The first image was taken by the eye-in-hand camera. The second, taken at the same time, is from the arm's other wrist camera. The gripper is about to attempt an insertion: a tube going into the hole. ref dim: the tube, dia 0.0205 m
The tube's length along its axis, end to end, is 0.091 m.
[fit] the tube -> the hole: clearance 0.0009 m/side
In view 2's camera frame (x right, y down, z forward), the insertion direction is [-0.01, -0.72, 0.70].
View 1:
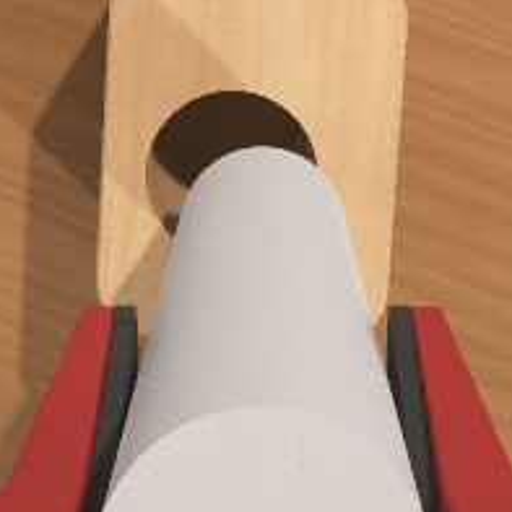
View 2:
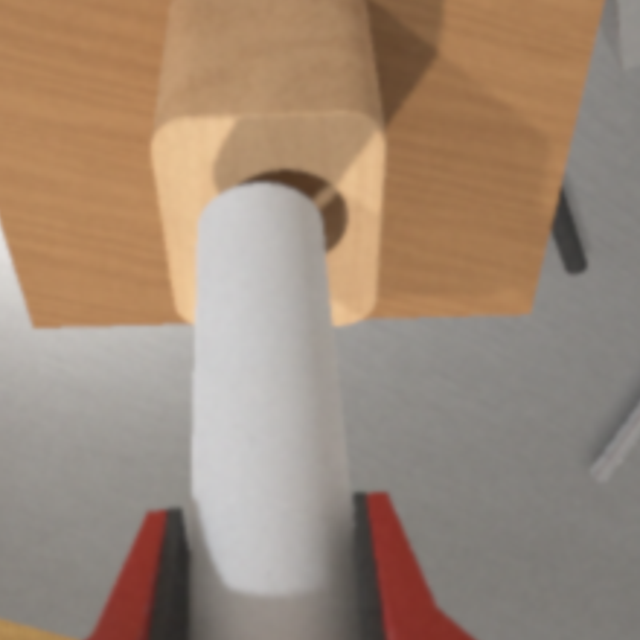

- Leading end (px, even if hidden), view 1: (262, 226)
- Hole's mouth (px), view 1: (231, 175)
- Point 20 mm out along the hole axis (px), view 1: (232, 214)
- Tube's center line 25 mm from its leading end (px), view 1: (262, 280)
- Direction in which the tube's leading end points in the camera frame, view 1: [0.00, -0.07, 1.00]
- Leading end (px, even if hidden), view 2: (259, 226)
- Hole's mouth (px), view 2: (284, 219)
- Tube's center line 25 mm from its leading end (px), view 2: (264, 345)
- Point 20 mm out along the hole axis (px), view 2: (286, 304)
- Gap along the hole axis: 7 mm
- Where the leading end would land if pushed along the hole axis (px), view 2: (260, 199)
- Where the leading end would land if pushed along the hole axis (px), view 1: (261, 213)
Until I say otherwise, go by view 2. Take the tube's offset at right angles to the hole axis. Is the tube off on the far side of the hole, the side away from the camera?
No
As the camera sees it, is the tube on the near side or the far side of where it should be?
the near side
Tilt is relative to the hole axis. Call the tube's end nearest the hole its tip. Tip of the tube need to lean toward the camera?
No
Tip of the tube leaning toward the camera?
Yes
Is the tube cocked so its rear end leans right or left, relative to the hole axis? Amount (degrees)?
2 degrees right
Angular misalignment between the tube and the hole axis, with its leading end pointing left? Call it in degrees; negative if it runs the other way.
+2
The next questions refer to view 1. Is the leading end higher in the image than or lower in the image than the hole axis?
Lower
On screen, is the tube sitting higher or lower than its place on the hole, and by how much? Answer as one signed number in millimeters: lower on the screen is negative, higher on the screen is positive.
-5 mm
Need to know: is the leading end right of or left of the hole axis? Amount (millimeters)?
4 mm right
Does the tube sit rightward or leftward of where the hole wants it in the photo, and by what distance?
Rightward, 4 mm
